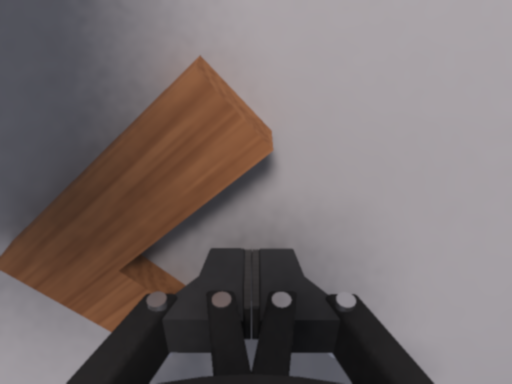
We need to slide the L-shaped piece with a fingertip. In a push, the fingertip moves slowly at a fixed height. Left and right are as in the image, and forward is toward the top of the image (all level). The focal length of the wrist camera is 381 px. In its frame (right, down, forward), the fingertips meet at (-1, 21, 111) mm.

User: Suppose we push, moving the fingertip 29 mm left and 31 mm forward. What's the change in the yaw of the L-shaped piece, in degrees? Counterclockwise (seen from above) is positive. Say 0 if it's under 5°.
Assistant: 35

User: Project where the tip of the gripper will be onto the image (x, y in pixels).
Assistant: (132, 175)

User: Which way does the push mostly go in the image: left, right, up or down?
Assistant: left

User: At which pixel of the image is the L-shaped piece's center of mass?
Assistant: (130, 236)

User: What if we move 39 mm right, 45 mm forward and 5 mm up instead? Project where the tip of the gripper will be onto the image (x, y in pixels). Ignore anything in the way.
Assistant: (430, 129)
